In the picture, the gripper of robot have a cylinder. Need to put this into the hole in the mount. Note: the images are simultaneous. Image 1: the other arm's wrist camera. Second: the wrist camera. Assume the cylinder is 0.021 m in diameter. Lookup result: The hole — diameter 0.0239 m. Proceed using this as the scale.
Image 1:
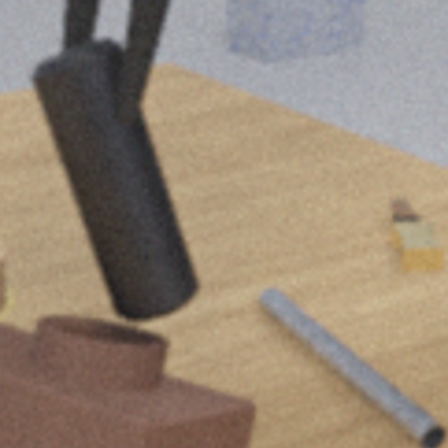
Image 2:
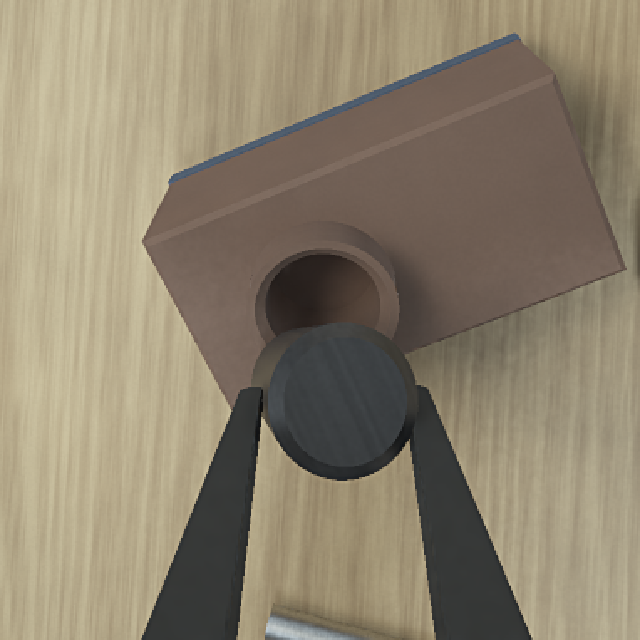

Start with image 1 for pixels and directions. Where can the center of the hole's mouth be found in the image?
(102, 330)

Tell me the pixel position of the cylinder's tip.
(159, 307)

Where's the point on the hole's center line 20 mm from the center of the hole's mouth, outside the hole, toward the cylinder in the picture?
(118, 245)

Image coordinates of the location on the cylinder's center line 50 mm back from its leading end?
(89, 100)

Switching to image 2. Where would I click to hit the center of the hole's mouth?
(322, 311)

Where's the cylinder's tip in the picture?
(303, 381)

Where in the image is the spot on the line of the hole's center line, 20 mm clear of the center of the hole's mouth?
(322, 362)

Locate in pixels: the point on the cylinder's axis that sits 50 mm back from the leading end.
(335, 396)

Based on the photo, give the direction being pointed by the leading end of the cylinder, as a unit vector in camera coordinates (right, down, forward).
[-0.13, 0.22, 0.97]

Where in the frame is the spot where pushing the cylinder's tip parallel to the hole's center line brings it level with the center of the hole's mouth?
(304, 362)

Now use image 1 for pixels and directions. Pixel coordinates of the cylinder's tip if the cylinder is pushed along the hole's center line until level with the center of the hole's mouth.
(153, 337)

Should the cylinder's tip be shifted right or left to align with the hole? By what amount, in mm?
Left, 11.9 mm

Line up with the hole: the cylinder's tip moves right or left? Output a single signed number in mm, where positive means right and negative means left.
-11.9

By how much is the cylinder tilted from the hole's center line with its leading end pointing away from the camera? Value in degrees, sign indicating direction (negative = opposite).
+11

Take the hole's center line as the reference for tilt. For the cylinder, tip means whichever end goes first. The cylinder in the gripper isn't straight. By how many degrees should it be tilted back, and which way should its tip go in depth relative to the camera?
11°, tip toward the camera

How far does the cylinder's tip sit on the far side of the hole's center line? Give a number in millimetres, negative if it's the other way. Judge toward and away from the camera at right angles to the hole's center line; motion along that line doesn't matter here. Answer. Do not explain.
+3.4

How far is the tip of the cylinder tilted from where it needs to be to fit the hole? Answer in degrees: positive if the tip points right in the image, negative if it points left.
+28°

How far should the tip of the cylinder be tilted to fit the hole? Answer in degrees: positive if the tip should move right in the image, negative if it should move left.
-28°

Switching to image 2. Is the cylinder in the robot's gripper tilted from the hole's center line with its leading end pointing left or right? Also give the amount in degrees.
Left, 6°

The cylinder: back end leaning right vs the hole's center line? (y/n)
Yes

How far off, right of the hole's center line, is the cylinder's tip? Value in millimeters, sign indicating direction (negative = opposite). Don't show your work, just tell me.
-3.4
